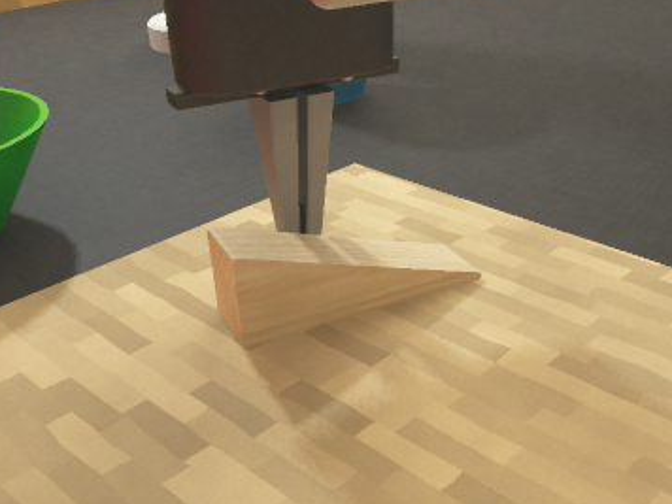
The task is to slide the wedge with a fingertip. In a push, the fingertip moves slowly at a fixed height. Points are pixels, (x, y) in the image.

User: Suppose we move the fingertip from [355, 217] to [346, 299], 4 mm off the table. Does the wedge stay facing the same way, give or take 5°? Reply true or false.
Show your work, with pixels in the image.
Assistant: In the image, it goes mostly down.
The center of mass is at [318, 276]. Projected to the push's height, it's at [319, 293].
The push's line passes right of the center of mass.
Pushing down, right of the center of mass, turns it clockwise.
Answer: false
